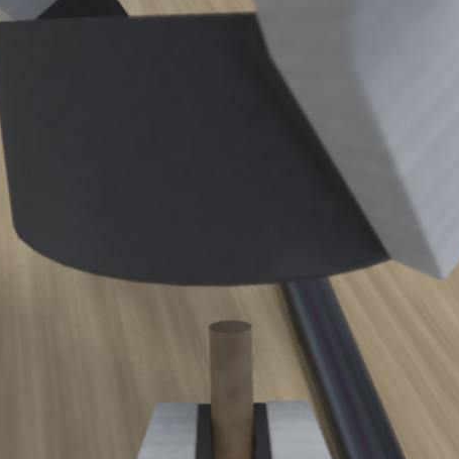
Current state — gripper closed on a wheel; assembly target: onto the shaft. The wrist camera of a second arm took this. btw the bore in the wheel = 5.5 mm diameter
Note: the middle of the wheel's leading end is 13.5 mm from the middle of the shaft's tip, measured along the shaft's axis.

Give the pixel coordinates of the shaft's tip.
[230, 326]
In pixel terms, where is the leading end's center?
[228, 205]
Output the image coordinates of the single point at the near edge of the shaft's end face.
[230, 333]
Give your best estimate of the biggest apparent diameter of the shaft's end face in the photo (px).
43
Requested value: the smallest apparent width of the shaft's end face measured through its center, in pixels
13
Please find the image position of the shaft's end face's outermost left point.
[208, 326]
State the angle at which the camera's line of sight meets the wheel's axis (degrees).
74
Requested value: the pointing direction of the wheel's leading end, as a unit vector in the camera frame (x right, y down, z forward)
[0.03, 0.96, 0.28]
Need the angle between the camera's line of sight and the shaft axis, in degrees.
72
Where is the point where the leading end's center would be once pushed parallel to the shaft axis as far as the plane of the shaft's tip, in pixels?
[231, 325]
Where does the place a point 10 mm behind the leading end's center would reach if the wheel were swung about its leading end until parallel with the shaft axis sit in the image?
[226, 113]
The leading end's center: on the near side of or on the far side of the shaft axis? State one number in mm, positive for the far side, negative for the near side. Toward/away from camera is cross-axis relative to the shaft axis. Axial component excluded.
0
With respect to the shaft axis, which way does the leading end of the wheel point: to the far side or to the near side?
far side
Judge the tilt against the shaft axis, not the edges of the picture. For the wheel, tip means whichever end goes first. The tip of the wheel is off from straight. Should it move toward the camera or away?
toward
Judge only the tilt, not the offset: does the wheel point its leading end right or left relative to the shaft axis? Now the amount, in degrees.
0°
